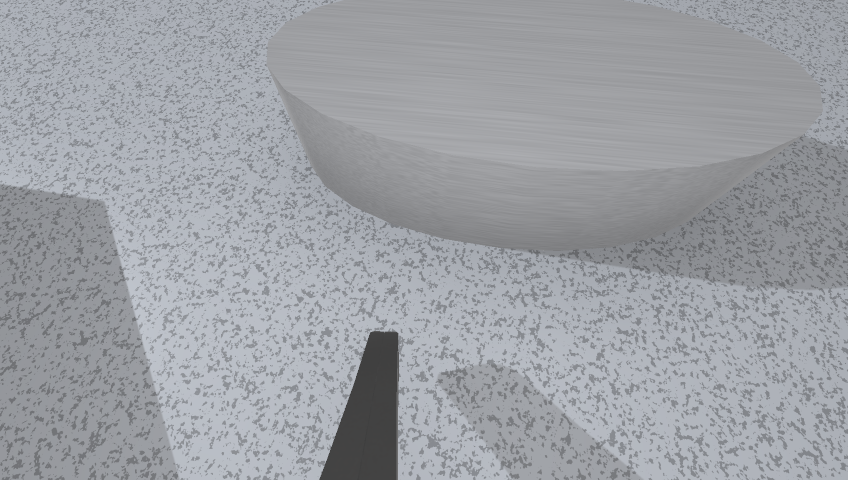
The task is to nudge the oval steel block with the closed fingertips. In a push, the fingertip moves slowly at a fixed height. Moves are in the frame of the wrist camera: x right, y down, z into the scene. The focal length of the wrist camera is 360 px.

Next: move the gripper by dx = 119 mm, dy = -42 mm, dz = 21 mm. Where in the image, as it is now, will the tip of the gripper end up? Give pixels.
[766, 192]

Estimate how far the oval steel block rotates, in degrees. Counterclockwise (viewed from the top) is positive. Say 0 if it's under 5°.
0
